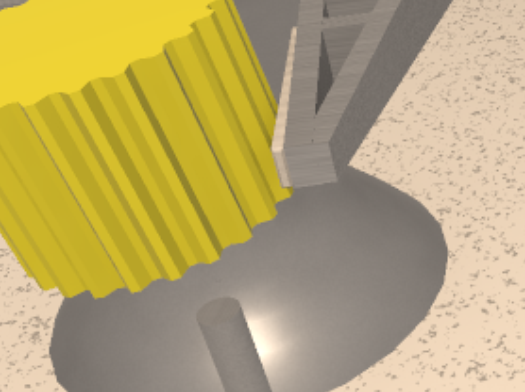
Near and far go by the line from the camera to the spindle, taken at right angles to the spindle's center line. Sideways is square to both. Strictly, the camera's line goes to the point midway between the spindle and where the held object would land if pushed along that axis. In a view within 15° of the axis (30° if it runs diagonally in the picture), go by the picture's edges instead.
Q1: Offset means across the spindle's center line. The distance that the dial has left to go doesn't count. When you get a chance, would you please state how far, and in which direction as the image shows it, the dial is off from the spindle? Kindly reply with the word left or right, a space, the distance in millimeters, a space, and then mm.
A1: left 1 mm
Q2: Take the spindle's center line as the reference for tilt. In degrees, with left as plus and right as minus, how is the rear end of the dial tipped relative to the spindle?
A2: +6°
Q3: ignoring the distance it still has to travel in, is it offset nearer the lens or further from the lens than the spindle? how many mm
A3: nearer the lens, 3 mm
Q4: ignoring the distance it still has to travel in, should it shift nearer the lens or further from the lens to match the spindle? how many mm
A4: further from the lens, 3 mm
